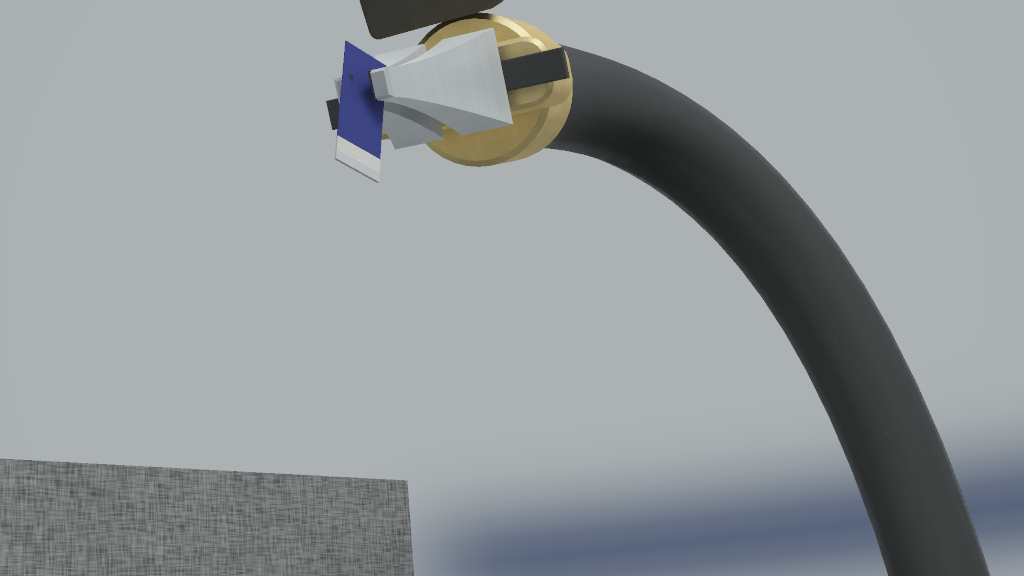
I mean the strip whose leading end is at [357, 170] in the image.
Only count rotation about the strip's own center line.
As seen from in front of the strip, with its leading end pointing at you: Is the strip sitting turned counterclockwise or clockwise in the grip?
Counterclockwise
